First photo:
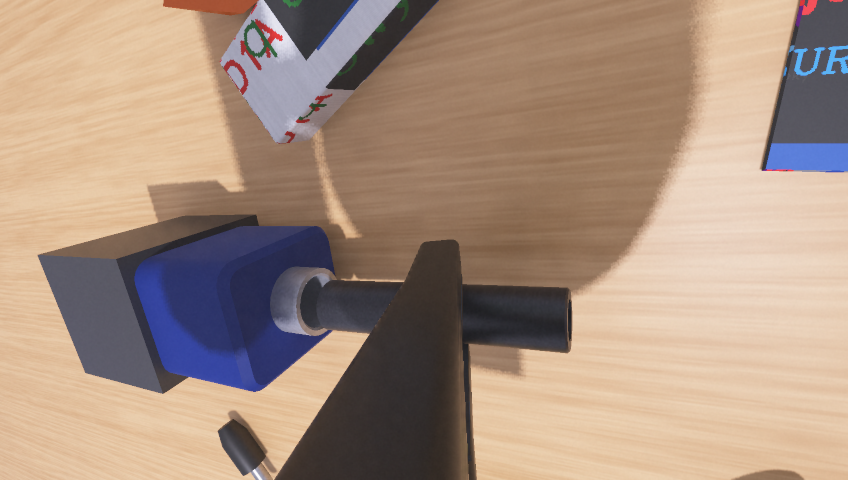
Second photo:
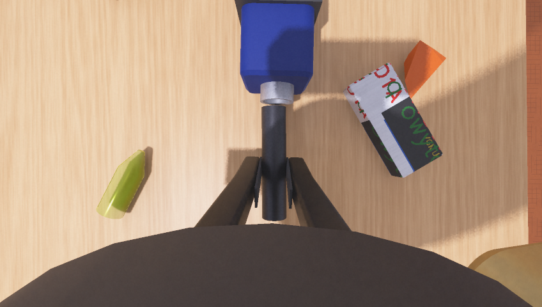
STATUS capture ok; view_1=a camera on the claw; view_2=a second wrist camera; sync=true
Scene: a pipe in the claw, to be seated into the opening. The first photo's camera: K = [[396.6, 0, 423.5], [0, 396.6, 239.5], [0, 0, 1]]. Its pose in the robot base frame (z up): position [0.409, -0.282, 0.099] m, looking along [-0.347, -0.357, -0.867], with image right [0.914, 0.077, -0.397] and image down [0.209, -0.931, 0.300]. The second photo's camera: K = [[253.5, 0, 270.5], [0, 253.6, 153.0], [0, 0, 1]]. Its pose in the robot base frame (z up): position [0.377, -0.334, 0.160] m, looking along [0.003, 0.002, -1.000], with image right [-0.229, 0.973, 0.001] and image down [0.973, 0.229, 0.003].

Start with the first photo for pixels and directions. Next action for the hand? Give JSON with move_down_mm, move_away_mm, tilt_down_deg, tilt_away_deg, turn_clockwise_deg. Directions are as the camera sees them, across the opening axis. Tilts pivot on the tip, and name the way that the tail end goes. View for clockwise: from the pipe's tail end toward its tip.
{"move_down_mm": -0.5, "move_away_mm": -2.4, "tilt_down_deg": 1, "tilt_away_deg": 1, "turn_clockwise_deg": 0}
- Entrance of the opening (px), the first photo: (319, 301)
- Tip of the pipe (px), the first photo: (333, 304)
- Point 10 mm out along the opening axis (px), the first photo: (351, 304)
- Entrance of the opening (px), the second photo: (276, 102)
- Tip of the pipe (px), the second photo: (273, 107)
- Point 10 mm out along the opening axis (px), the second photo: (276, 120)
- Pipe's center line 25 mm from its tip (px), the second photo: (273, 153)
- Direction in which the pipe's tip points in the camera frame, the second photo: [-0.01, -1.00, 0.00]
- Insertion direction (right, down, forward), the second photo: [0.02, -1.00, 0.00]
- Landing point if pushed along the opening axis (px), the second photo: (273, 102)
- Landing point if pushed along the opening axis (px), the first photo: (325, 303)
